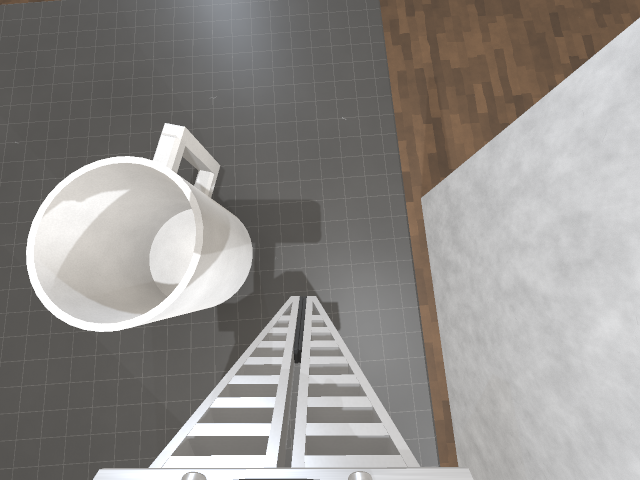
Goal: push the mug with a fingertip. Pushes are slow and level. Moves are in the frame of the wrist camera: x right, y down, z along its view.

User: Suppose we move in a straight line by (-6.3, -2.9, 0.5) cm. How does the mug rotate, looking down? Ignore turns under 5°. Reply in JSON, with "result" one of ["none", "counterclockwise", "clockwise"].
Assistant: {"result": "none"}
